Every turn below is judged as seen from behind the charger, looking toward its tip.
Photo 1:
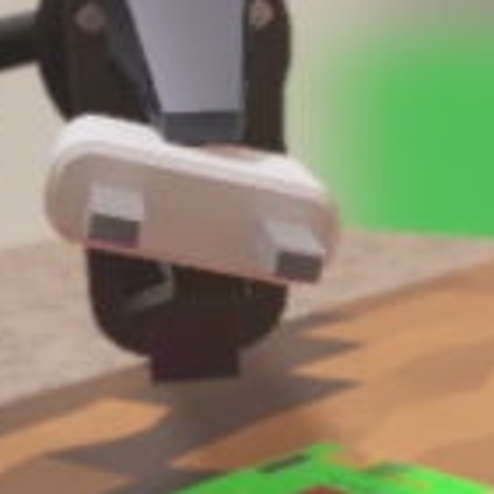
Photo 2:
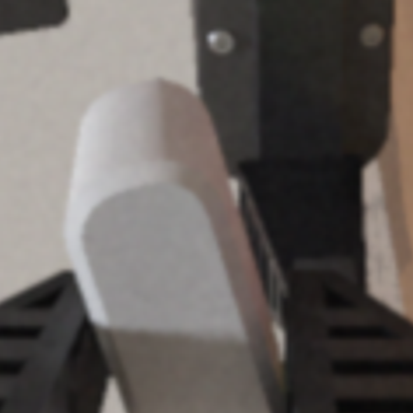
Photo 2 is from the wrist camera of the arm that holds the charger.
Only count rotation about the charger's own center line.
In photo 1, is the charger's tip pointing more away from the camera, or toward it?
Toward
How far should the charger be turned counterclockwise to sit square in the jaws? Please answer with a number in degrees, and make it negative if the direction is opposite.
-15
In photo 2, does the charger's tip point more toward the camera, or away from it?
Away
